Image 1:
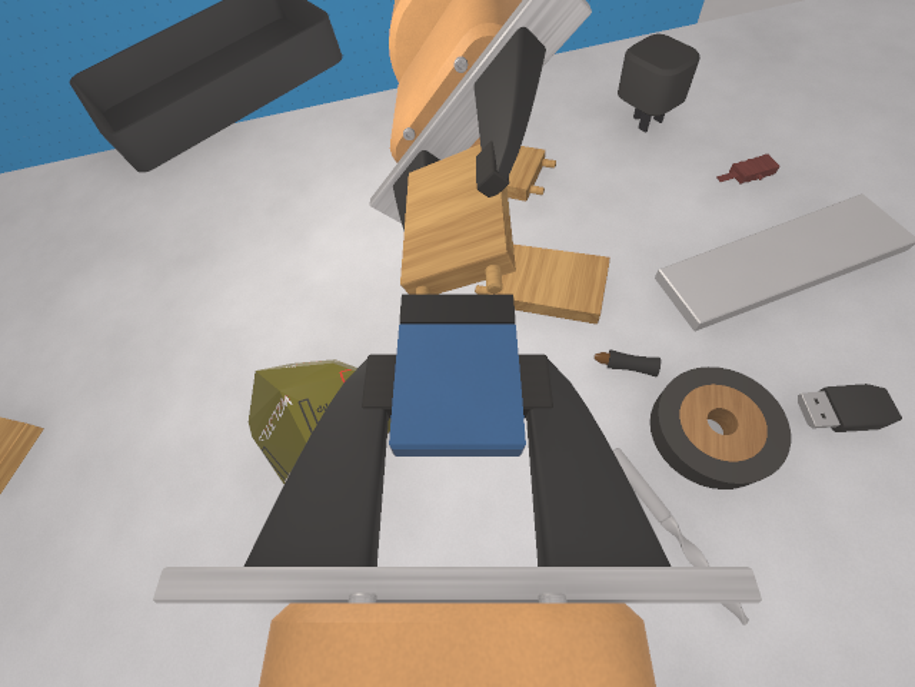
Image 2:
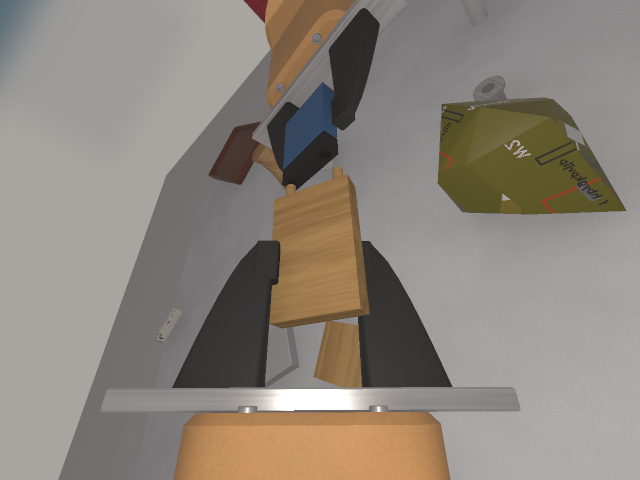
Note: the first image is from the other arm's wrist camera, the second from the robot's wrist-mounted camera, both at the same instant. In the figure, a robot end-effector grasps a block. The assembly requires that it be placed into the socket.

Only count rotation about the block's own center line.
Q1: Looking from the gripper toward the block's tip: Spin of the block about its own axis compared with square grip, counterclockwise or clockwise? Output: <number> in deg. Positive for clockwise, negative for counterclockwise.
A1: -27.8
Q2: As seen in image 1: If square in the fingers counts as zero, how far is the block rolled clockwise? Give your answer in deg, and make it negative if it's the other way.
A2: 27.8
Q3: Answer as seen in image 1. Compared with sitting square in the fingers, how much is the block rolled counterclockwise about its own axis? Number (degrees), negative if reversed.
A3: -27.8
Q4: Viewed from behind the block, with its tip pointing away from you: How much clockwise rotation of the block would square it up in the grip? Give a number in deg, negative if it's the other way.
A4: 27.8
